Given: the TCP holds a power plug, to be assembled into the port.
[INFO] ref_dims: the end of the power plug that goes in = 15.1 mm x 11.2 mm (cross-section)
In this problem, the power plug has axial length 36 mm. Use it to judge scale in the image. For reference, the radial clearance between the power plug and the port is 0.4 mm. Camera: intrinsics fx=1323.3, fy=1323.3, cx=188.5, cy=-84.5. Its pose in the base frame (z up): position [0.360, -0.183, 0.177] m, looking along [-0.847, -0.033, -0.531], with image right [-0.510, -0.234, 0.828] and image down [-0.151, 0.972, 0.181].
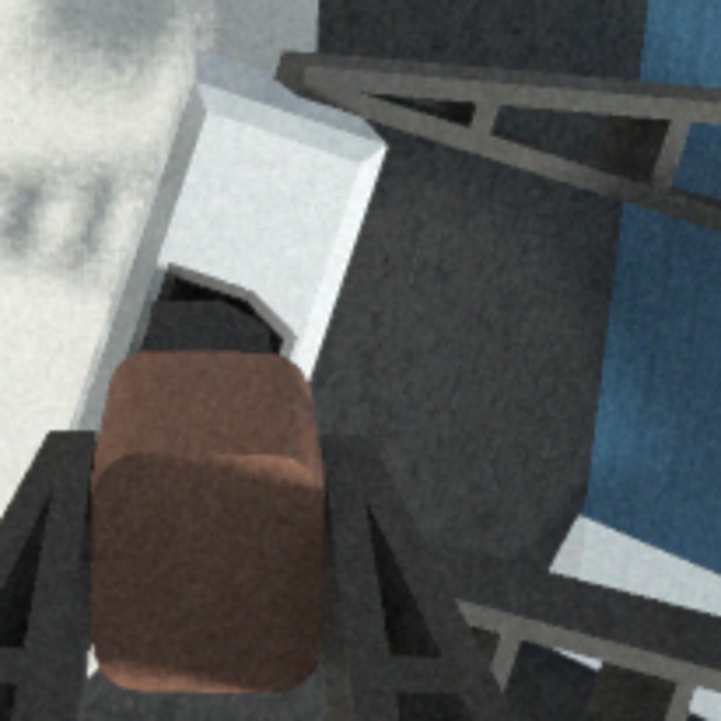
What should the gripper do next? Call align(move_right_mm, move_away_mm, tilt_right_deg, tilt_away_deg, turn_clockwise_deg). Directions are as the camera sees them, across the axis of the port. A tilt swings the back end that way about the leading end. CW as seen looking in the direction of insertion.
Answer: align(-0.1, 0.0, 1, -3, 18)
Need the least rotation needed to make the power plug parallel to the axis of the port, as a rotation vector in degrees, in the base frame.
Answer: [2, 0, -3]
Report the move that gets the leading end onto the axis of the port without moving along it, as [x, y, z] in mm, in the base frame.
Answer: [0.0, 0.0, 0.0]
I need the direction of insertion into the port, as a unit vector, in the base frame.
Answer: [-0.85, -0.02, -0.52]
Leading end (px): (209, 377)
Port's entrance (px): (208, 372)
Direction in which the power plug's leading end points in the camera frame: [0.02, -0.04, 1.00]
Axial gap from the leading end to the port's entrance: 1.4 mm
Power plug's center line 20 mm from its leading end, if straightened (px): (210, 458)
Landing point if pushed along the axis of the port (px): (209, 372)
